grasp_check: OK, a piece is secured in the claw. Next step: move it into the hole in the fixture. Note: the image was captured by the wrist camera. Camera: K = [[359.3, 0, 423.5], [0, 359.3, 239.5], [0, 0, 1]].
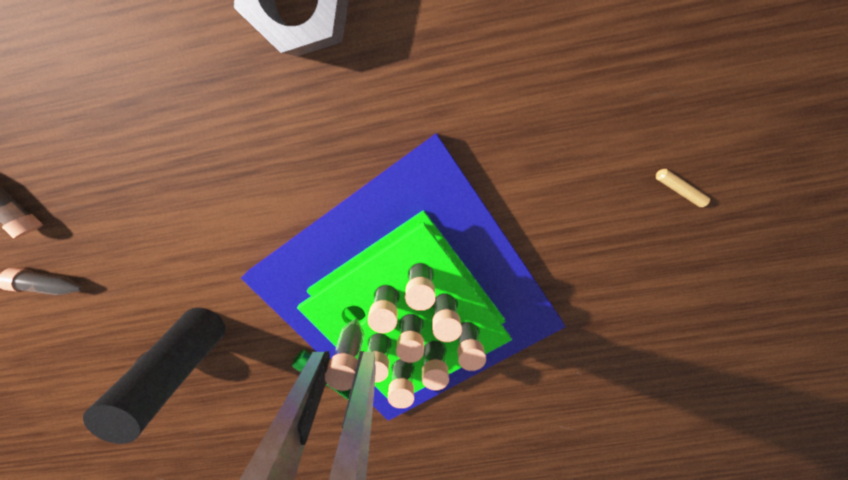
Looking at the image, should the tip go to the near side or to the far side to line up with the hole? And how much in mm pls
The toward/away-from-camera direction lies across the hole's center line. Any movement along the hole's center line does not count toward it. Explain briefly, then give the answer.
Tip at (356, 321), hole at (354, 316)
Gap along the axis ≈ 7.6 mm
Pushed straight in, it lands at (358, 312)
Its miss has a component of 4.8 px to the near side
Scale that way ≈ 1.62 px/mm
Offset = 4.8 / 1.62 = 3.0 mm
Answer: far side, 3.0 mm
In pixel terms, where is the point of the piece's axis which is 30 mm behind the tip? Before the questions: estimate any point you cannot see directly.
(344, 364)
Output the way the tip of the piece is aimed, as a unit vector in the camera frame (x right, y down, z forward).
[-0.02, -0.39, 0.92]
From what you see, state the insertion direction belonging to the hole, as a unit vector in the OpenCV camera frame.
[0.00, -0.39, 0.92]
